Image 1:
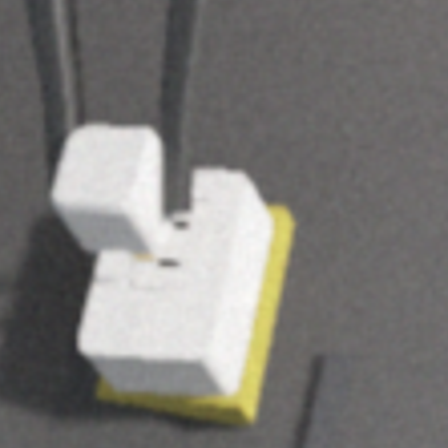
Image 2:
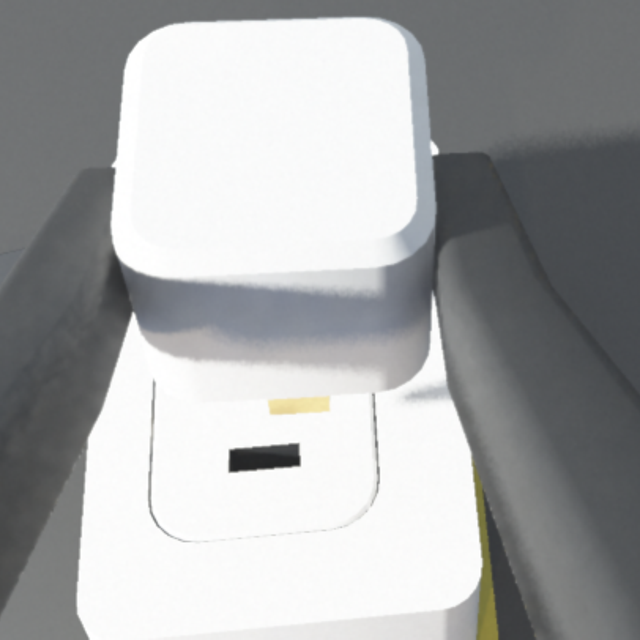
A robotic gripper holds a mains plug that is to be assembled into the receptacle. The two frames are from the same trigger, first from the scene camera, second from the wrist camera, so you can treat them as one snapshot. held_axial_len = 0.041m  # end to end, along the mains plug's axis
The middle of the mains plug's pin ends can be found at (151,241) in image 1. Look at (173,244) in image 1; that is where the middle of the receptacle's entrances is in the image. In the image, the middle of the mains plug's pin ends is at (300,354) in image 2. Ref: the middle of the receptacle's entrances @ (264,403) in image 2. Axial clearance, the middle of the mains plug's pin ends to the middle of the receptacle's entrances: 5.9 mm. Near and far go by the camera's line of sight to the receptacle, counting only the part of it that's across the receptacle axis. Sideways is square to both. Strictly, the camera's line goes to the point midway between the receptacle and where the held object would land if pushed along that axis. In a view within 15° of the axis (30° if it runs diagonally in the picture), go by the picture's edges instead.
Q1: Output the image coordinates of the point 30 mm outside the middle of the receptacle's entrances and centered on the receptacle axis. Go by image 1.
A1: (139,192)
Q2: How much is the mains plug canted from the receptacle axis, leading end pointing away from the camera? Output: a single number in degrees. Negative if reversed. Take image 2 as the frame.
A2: 1
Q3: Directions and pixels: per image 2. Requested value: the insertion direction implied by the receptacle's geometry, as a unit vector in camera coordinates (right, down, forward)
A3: [-0.05, 0.63, 0.77]
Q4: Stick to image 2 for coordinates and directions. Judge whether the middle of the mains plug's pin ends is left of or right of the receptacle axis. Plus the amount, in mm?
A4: right, 4.6 mm
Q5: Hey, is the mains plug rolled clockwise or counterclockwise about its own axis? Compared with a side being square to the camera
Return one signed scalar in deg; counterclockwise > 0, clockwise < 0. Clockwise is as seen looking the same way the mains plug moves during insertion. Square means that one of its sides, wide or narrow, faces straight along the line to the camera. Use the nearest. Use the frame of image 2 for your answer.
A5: -5
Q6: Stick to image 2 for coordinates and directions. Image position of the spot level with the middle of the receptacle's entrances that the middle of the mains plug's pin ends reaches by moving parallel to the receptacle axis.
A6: (303,380)
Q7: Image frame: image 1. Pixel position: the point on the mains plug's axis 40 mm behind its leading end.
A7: (102,168)
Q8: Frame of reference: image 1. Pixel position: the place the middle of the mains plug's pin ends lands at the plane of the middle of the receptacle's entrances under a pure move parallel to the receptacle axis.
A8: (157,250)
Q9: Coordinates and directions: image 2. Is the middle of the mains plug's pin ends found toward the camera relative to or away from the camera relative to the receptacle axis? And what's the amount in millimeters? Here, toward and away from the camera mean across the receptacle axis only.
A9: away, 1.8 mm
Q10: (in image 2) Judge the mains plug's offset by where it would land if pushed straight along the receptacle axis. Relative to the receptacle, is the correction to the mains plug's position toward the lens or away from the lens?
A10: Toward the lens
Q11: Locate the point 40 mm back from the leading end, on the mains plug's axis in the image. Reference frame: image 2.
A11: (275,133)
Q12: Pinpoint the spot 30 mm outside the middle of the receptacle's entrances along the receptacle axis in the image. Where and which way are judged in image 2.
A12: (236,254)
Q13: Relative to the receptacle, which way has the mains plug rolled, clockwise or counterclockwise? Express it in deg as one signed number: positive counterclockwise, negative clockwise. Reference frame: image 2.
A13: -1
